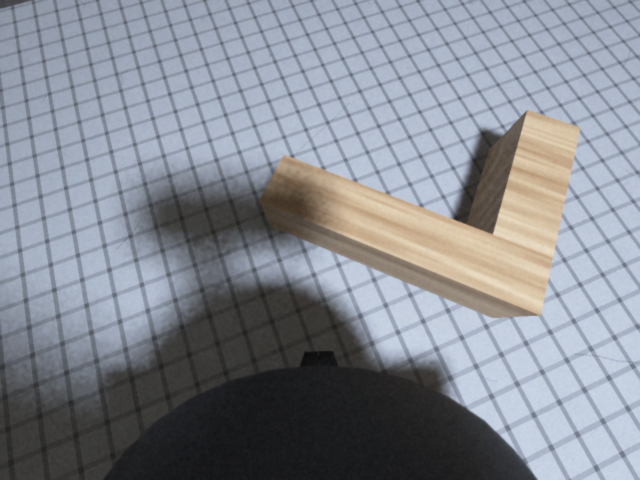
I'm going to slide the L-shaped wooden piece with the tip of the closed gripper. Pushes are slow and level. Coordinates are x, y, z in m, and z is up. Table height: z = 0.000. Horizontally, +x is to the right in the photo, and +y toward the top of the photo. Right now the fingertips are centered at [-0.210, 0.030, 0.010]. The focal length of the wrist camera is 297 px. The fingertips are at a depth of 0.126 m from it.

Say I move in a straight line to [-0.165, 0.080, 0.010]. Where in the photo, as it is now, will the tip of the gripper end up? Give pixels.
[415, 247]

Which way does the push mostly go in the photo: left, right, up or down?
up

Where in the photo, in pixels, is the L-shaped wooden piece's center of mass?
[438, 223]

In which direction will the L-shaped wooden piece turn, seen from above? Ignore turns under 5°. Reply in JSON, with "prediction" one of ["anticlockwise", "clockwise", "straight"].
{"prediction": "straight"}

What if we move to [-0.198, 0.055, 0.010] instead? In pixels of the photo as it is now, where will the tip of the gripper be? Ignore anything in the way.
[345, 303]

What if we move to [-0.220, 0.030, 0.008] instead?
[295, 363]
